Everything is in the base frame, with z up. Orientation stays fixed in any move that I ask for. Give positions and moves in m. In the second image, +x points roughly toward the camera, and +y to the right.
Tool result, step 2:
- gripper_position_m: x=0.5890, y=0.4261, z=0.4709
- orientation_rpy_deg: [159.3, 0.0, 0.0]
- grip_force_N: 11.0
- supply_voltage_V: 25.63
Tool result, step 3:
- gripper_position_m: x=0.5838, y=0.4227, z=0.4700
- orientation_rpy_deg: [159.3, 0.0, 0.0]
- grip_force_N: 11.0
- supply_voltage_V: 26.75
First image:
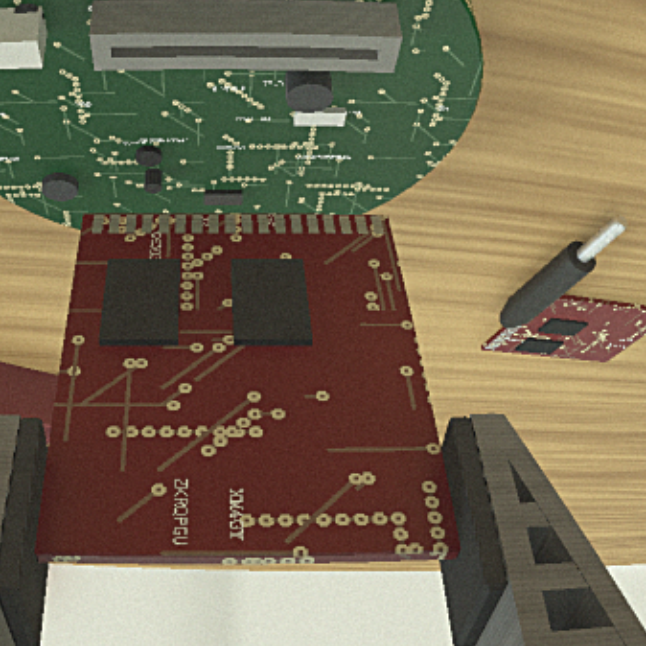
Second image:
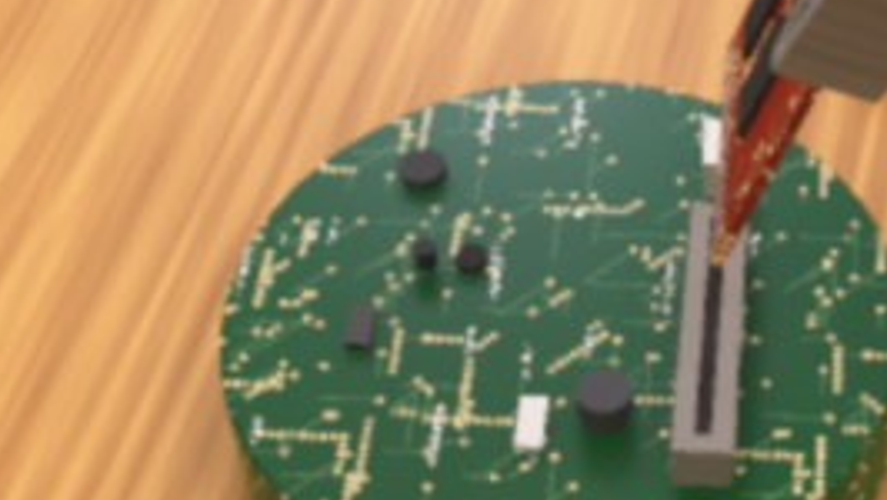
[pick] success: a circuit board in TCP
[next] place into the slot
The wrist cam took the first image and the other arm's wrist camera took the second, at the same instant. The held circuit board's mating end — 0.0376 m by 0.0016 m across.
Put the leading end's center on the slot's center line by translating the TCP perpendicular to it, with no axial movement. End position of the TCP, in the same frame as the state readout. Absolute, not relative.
x=0.5858, y=0.4210, z=0.4700
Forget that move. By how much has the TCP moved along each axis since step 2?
x=-0.0052, y=-0.0034, z=-0.0009
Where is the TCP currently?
x=0.5838, y=0.4227, z=0.4700
